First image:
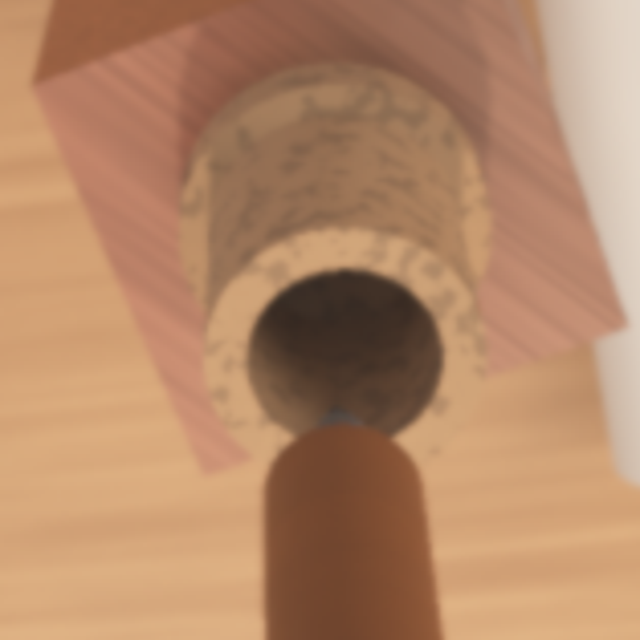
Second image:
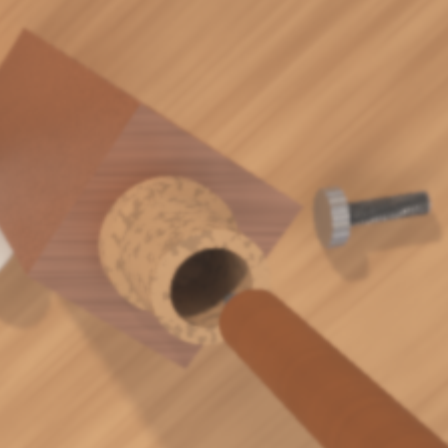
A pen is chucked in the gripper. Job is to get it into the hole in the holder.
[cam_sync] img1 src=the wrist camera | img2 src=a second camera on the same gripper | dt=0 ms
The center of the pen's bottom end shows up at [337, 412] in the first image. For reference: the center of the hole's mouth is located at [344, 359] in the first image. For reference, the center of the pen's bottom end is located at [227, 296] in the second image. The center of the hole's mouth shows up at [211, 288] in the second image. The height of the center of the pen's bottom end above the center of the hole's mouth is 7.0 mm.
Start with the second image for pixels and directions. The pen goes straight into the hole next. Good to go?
Yes. It's lined up and straight, so push it straight in.
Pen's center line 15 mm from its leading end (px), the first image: [345, 526]
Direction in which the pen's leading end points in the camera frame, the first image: [0.09, -0.35, 0.93]
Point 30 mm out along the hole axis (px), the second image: [278, 354]
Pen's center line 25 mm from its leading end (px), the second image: [286, 353]
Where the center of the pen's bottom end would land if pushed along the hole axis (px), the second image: [213, 283]
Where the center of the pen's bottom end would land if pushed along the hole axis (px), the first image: [333, 366]
